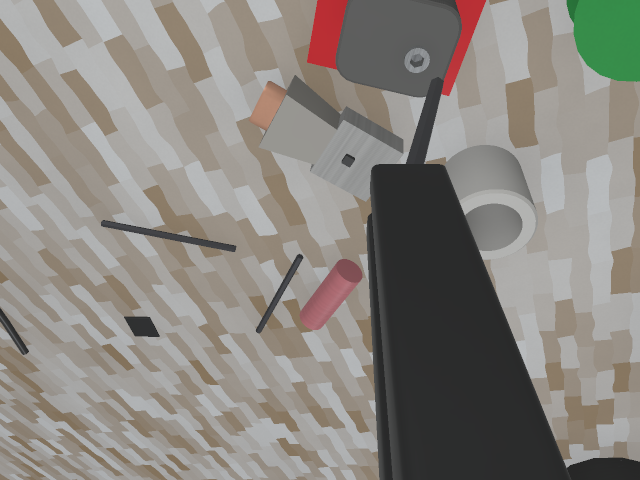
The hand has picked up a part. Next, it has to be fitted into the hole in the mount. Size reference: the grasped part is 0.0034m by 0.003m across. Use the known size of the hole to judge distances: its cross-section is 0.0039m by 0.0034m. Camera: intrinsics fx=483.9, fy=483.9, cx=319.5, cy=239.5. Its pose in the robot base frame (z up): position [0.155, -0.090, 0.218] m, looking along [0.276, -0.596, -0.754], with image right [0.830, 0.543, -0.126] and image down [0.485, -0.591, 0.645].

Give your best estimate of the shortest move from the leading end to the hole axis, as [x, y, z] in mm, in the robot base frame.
[-3.8, -2.3, 0.0]

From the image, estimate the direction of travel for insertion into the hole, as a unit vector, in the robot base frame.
[0.00, 0.00, -1.00]

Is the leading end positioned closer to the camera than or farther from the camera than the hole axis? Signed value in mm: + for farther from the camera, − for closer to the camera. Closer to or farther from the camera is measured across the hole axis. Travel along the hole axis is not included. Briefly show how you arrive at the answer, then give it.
Leading end at (437, 83), hole at (417, 60)
Gap along the axis ≈ 14.1 mm
Pushed straight in, it lands at (434, 62)
Its miss has a component of 4.5 px farther from the camera
Scale that way ≈ 3.75 px/mm
Offset = 4.5 / 3.75 = 1.2 mm
So: 1.2

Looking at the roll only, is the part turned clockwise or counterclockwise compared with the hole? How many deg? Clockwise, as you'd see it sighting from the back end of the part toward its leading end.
counterclockwise, 11°

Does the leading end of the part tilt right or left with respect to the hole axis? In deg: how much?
right, 8°

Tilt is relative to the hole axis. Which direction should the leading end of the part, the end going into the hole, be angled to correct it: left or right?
left

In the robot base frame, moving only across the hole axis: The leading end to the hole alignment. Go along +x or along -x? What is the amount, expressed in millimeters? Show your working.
Move right ≈ -4.3 mm, along [0.68, 0.73, 0.00]
Move farther from the camera ≈ -1.2 mm, along [0.73, -0.68, 0.00]
x: -4.3 × 0.68 + -1.2 × 0.73 = -3.8 mm
So: -x, 3.8 mm

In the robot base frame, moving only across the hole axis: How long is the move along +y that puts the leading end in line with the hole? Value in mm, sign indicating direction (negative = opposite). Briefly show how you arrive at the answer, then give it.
Move right ≈ -4.3 mm, along [0.68, 0.73, 0.00]
Move farther from the camera ≈ -1.2 mm, along [0.73, -0.68, 0.00]
y: -4.3 × 0.73 + -1.2 × -0.68 = -2.3 mm
So: -2.3

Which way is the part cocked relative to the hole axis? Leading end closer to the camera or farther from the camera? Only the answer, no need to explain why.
farther

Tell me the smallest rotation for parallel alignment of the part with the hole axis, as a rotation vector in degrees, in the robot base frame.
[-3, 9, 0]

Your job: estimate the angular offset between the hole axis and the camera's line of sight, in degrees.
20°

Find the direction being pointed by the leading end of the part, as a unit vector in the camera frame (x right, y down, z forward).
[0.28, -0.59, 0.76]

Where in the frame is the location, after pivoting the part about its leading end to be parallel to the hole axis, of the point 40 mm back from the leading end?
(449, 173)
